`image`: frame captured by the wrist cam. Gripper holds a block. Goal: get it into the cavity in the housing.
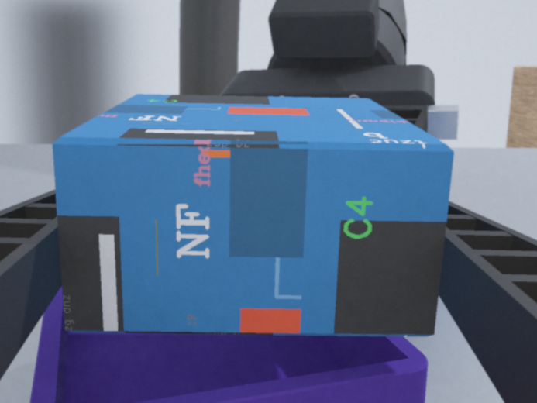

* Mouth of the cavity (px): (209, 308)
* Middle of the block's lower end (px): (250, 263)
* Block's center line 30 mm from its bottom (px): (253, 124)
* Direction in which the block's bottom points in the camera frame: [-0.02, 0.97, 0.24]
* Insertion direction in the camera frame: [-0.01, 0.98, 0.19]
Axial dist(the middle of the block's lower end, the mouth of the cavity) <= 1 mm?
No
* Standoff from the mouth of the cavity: 9.9 mm
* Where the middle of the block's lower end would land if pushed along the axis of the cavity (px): (250, 306)
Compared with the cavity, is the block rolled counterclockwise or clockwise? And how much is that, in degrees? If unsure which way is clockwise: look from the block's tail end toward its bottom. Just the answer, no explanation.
Clockwise, 16°
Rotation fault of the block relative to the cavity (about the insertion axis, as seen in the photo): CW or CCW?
CW
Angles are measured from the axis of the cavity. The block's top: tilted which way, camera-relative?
Toward the camera.
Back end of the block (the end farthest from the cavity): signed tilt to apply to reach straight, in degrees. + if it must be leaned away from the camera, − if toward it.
3°
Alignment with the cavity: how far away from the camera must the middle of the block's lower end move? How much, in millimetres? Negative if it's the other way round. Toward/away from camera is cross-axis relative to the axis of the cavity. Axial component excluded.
-0.7
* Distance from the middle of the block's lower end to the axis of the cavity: 8.8 mm
